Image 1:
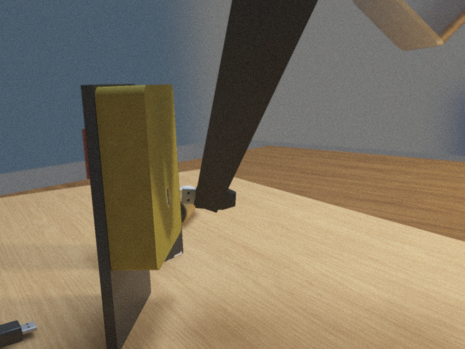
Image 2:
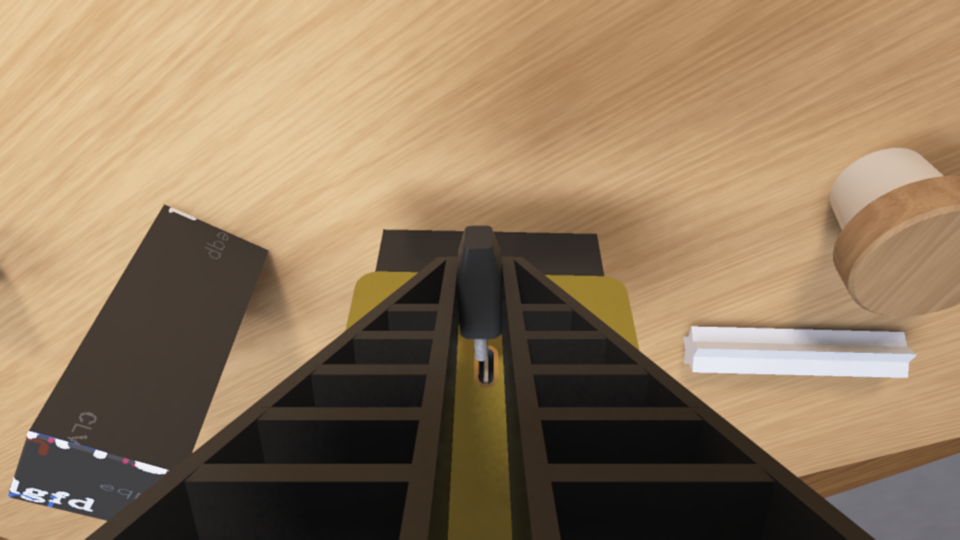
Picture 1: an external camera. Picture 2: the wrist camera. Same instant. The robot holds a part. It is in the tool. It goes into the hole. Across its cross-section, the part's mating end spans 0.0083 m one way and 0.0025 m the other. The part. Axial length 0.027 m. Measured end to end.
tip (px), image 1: [182, 195]
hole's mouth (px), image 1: [168, 196]
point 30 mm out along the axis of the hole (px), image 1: [228, 195]
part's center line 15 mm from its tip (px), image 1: [212, 197]
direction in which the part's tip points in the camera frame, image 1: [-1.00, -0.06, 0.02]
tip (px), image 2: [481, 346]
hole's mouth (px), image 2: [486, 365]
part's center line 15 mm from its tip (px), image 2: [479, 288]
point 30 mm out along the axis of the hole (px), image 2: [489, 261]
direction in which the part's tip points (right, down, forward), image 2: [0.02, 0.77, 0.63]
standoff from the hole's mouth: 6.8 mm
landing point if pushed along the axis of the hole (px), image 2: [481, 366]
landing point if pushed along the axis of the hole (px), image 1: [168, 195]

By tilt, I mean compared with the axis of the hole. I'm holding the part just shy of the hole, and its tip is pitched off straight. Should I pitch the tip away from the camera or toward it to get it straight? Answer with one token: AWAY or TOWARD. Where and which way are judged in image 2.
AWAY

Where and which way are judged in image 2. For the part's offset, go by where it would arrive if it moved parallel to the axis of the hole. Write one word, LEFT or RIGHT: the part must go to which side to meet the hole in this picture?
RIGHT

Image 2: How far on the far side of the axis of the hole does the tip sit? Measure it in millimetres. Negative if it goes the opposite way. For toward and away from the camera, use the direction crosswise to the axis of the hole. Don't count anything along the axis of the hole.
-0.3

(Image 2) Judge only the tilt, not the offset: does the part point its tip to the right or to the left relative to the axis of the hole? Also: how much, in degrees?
2° right
